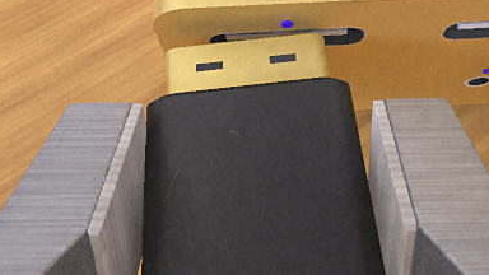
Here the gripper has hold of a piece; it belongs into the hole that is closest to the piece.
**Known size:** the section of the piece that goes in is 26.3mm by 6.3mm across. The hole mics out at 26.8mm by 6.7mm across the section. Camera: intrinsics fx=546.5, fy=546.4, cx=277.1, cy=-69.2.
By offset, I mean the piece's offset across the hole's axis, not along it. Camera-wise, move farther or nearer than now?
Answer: Farther
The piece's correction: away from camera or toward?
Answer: Away from the camera.
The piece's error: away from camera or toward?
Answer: Toward the camera.
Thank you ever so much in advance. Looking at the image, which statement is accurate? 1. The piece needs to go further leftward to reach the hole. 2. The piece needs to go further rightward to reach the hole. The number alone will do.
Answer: 2
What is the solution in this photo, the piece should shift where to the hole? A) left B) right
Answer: B
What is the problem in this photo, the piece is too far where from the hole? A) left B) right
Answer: A
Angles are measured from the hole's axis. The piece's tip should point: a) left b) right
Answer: b
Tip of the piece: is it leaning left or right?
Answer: Left.
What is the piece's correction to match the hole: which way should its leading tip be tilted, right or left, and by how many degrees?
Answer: Right, 3.5 degrees
